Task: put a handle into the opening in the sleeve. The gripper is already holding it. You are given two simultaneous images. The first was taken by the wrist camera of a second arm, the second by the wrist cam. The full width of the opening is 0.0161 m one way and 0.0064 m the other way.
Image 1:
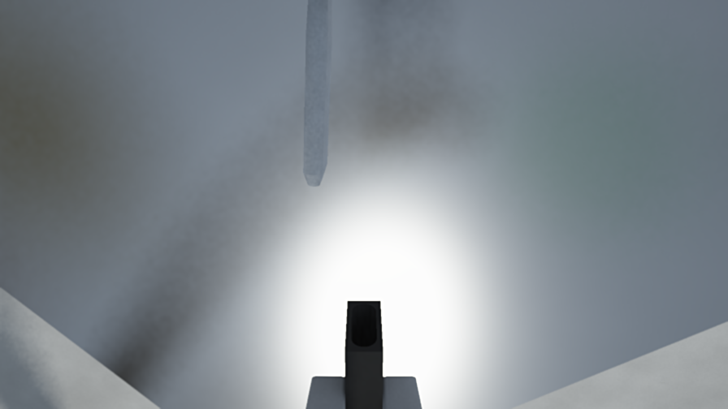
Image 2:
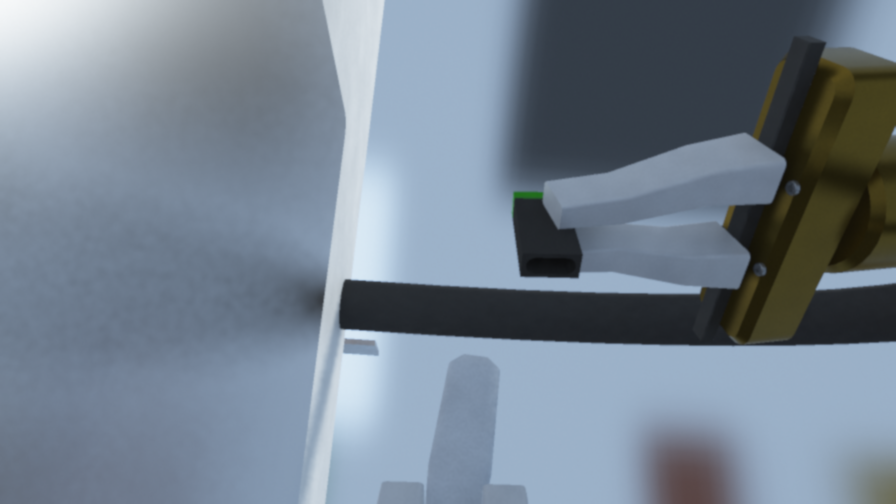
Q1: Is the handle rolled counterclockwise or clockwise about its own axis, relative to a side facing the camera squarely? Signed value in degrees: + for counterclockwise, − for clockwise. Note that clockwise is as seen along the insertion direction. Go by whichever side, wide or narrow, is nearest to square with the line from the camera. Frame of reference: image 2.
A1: 1.8
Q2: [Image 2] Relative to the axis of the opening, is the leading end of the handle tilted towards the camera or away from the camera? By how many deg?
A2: 4.7° away
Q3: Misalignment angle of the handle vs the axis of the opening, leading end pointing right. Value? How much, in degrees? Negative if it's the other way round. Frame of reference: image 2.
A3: 5.8
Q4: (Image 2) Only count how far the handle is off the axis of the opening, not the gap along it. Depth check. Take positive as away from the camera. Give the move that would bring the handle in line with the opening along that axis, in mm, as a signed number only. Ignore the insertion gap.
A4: -9
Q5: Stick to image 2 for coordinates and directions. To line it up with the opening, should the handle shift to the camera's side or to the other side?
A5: the camera's side
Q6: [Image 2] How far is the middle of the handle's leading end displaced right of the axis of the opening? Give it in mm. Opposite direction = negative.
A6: -26
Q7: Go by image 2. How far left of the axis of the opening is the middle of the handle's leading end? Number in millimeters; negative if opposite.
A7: 26
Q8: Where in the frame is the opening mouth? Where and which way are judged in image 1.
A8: (363, 324)
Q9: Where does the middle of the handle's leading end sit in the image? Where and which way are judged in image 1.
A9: (315, 181)
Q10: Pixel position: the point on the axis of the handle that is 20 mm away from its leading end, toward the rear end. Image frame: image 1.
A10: (317, 107)
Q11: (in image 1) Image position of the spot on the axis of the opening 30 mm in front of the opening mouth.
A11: (363, 220)
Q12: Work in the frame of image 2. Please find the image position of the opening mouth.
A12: (551, 266)
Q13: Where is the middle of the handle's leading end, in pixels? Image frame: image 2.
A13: (475, 359)
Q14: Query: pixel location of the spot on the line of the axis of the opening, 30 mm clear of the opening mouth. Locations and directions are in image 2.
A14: (564, 329)
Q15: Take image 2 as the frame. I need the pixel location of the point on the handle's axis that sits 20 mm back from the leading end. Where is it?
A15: (468, 410)
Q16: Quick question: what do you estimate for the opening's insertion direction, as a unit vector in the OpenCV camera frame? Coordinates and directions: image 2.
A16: [0.03, -0.57, 0.82]
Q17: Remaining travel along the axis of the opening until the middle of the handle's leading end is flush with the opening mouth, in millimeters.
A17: 29 mm
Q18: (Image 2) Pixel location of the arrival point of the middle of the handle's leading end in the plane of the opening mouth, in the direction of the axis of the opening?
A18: (474, 296)
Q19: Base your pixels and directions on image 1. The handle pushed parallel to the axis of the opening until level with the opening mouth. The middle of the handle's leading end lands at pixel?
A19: (319, 269)
